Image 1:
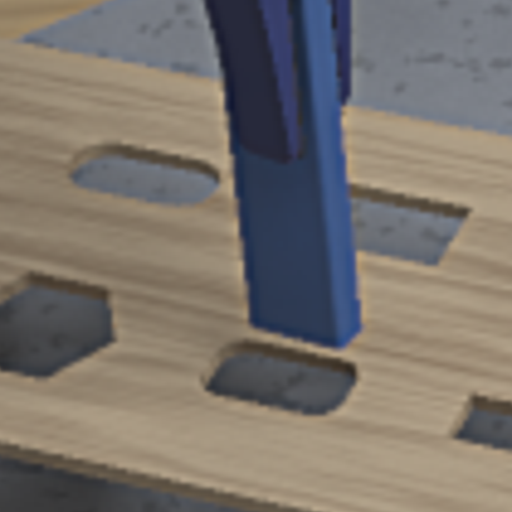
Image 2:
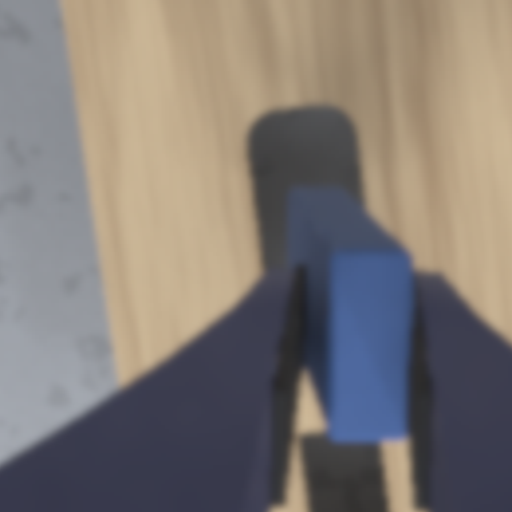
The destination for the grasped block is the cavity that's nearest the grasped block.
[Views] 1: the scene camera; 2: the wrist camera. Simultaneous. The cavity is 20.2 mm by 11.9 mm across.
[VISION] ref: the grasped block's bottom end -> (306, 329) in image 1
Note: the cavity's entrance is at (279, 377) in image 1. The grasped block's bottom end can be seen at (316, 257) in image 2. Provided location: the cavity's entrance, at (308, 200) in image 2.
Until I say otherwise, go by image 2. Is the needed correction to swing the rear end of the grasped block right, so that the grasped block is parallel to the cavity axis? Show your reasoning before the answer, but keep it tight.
Leading end at (316, 257)
50 mm back along its center line: (366, 338)
If it were straight, that would be at (299, 383)
The difference has a component of 66.9 px right
At about 13.42 px/mm, that's 66.9 / 13.42 = 5.0 mm
Its rear end leans asin(5.0 / 50) = 6° that way, so its leading end points left
Final answer: No

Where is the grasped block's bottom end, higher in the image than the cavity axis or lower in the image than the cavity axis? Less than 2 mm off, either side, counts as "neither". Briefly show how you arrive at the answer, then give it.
Leading end at (316, 257), cavity at (308, 200)
Gap along the axis ≈ 8.9 mm
Pushed straight in, it lands at (318, 241)
Its miss has a component of 40.2 px toward the bottom of the picture
Scale that way ≈ 9.31 px/mm
Offset = 40.2 / 9.31 = 4.3 mm
Final answer: Lower

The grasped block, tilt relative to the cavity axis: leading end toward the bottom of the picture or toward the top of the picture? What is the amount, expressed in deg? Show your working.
Leading end at (316, 257)
50 mm back along its center line: (366, 338)
If it were straight, that would be at (299, 383)
The difference has a component of 44.4 px toward the top of the picture
At about 13.03 px/mm, that's 44.4 / 13.03 = 3.4 mm
Its rear end leans asin(3.4 / 50) = 4° that way, so its leading end points toward the bottom of the picture
Final answer: Down, 4 degrees

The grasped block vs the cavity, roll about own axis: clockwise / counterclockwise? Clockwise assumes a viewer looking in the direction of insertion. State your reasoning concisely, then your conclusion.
Across its leading end, its midline runs from (286, 256) to (345, 257)
Matched to the cavity, that would run from (286, 261) to (345, 253)
So it's rolled about 8° clockwise
Final answer: Clockwise

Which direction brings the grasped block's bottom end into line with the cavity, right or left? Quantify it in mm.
Left, 1.0 mm

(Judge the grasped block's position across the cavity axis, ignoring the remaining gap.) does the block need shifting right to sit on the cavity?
no

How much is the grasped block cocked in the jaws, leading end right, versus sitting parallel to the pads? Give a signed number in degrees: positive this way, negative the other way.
-6
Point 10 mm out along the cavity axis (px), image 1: (273, 319)
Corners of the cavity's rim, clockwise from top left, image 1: (227, 334), (368, 364), (333, 420), (191, 390)
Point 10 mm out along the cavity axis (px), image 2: (306, 216)
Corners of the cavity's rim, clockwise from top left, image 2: (240, 113), (353, 99), (376, 287), (265, 300)
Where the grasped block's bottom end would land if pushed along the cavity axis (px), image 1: (312, 381)
